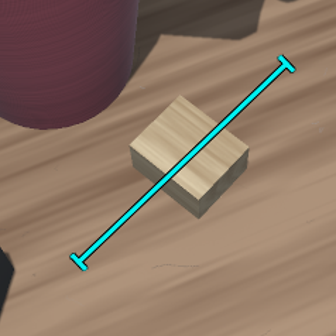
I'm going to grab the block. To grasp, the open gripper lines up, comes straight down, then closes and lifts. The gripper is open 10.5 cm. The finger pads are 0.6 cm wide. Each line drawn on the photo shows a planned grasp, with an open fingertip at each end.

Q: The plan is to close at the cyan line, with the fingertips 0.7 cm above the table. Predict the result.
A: It's held firmly, and lifts cleanly.
